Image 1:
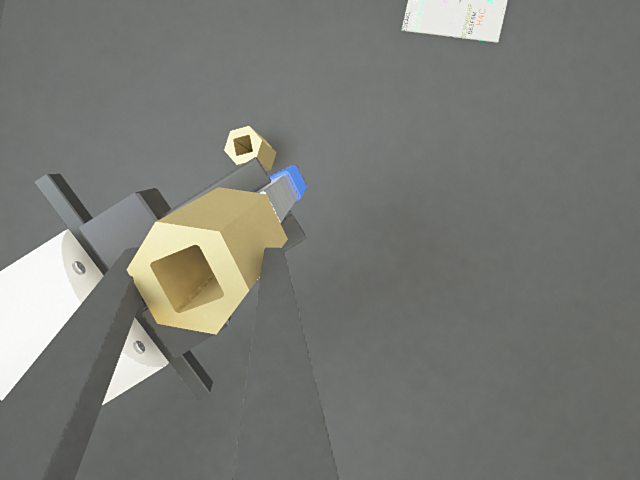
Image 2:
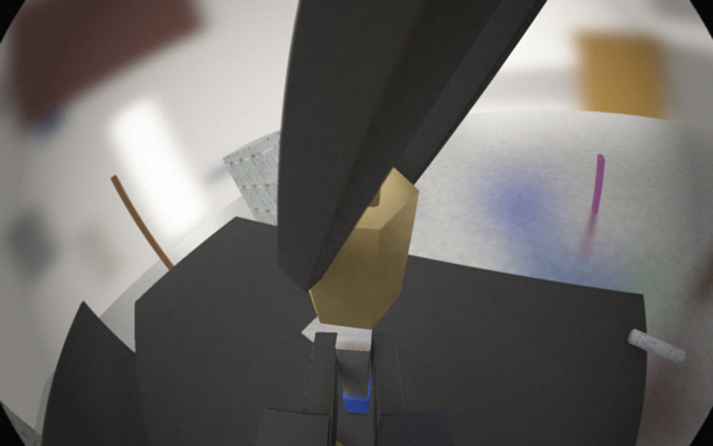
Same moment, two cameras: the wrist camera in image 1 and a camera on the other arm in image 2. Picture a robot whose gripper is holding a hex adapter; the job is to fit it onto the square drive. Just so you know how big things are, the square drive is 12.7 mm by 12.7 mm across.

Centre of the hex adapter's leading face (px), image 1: [240, 231]
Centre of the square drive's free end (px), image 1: [256, 215]
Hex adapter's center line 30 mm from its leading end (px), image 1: [198, 269]
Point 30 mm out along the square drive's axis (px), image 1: [237, 235]
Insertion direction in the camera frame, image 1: [0.05, -0.25, 0.97]
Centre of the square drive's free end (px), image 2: [354, 335]
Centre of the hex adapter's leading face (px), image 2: [352, 291]
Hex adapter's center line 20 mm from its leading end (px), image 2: [350, 244]
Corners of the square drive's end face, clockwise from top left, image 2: [339, 320], [372, 323], [370, 351], [335, 348]
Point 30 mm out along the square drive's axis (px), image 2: [351, 281]
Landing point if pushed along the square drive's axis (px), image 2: [354, 335]
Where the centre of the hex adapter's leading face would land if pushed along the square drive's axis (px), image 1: [256, 215]
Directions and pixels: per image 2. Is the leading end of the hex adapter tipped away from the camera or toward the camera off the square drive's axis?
Away
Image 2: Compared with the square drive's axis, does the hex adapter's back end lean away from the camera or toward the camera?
Toward
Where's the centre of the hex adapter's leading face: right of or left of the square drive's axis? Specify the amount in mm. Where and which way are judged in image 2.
0.0 mm
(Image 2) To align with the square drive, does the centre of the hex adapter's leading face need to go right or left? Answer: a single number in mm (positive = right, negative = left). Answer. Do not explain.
0.0
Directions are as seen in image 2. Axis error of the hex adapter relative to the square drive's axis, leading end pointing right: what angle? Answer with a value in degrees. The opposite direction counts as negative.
0.0
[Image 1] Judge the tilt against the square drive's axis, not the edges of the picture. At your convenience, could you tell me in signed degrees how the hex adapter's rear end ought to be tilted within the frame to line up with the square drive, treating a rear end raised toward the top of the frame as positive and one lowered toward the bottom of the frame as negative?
+4.3°
